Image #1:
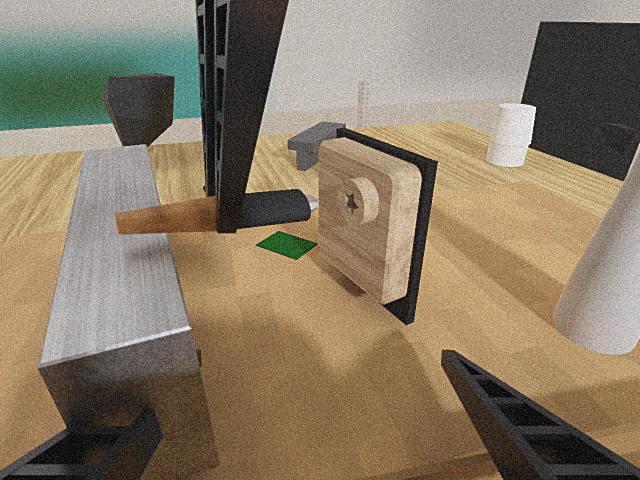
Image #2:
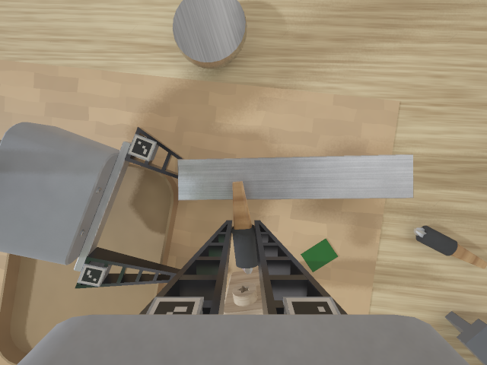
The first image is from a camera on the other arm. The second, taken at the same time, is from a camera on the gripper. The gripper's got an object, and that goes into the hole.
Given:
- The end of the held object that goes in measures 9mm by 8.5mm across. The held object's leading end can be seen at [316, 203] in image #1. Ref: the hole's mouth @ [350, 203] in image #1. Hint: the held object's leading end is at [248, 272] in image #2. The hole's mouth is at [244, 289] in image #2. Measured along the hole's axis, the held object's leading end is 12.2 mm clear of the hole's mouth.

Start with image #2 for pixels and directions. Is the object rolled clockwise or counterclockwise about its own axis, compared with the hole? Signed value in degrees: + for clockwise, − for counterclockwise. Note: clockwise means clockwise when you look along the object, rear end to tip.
+5
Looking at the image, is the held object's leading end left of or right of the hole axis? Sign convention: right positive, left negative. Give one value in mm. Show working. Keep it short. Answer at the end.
Tip at [248, 272], hole at [244, 289]
Gap along the axis ≈ 12.2 mm
Pushed straight in, it lands at [250, 288]
Its miss has a component of 6.7 px right
Scale that way ≈ 1.34 px/mm
Offset = 6.7 / 1.34 = 5.0 mm
Final answer: +5.0
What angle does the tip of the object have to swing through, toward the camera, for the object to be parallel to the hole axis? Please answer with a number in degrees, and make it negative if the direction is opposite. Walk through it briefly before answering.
If it were straight, the object would be seen about 63° from end-on
It's seen about 57° from end-on
Its rear end leans 63 - 57 = 6° toward the camera, so its tip points away from the camera
Final answer: +6
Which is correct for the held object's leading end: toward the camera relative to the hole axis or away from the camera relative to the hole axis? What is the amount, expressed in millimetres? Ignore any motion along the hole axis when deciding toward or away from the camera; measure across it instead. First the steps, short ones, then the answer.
Image #2: tip at [248, 272], hole at [244, 289]
Image #1: tip at [316, 203], hole at [350, 203]
Let g be the gap along the axis, d the offset away from image #2's camera, and s the offset to the right in image #2
s ≈ 5.0 mm
In image #2 it looks 9.7 mm out along the axis: 0.86 g + 0.5 d - 0.01 s = 9.7
In image #1 it looks -3.2 mm across the axis (down is positive): 0.94 d - 0.35 s = -3.2
Solving: g = 12.2 mm, d = -1.5 mm
Final answer: Toward, 1.5 mm
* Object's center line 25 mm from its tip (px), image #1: [254, 209]
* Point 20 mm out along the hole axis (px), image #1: [305, 214]
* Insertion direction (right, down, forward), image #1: [0.85, -0.27, 0.45]
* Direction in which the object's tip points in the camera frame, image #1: [0.87, -0.15, 0.47]
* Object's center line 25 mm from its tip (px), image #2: [244, 241]
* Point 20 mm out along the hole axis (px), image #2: [240, 262]
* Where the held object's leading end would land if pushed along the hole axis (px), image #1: [343, 196]
